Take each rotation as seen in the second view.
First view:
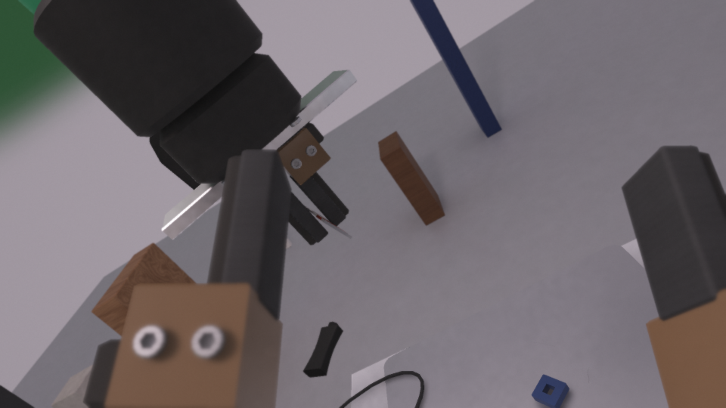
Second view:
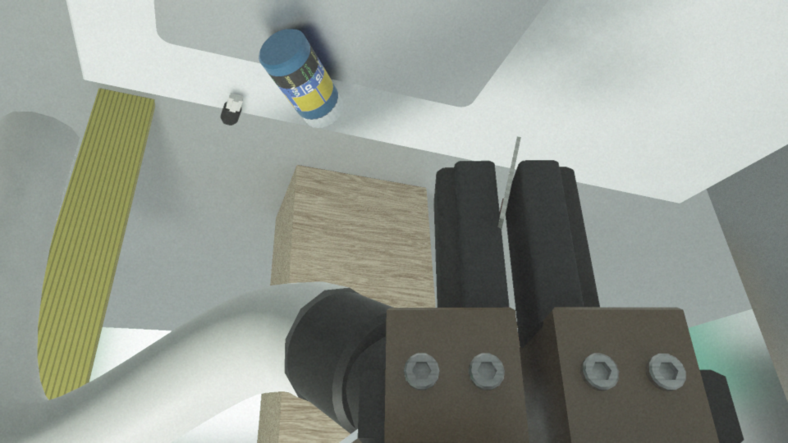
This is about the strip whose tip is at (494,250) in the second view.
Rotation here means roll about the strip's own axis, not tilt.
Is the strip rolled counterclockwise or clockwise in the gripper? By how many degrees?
Clockwise, 15°
